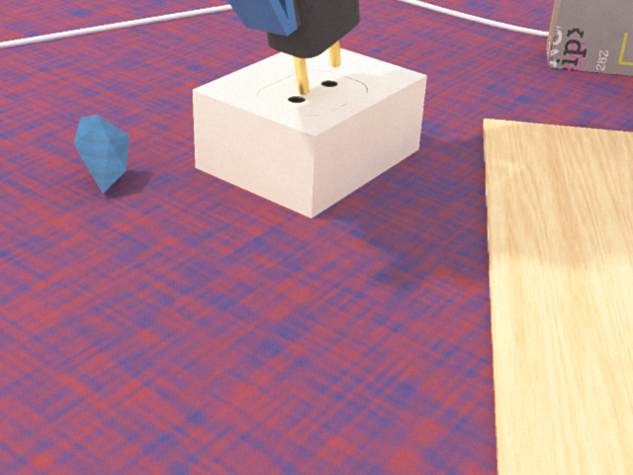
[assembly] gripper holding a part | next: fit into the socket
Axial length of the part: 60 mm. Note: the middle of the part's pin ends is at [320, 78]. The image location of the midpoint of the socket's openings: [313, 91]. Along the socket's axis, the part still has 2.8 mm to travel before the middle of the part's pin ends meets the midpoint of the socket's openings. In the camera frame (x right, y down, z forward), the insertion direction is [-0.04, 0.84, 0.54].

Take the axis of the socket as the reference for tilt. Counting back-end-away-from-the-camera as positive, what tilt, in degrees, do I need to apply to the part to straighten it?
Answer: 11 degrees
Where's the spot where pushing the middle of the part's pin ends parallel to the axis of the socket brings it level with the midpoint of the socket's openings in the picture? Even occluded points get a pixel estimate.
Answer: [320, 86]
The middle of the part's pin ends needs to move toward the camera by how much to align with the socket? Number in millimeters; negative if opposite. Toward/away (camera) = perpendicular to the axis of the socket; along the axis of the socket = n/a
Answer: 5.1
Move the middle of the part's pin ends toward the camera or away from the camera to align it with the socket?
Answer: toward
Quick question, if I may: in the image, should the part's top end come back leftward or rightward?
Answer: It should come back 8° rightward.
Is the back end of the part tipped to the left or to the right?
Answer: left
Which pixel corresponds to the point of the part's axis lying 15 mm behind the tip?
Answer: [315, 42]
